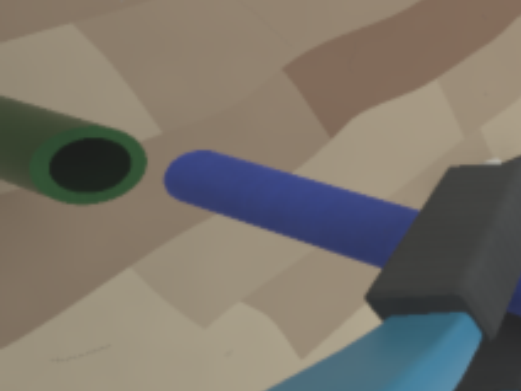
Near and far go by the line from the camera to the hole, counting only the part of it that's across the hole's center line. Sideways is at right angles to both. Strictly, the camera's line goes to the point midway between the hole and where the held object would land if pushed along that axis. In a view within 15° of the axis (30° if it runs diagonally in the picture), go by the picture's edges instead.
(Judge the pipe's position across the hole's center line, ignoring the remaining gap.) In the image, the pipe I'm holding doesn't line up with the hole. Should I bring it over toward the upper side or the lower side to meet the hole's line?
lower
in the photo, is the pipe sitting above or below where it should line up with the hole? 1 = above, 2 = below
1
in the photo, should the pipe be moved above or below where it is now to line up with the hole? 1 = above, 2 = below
2
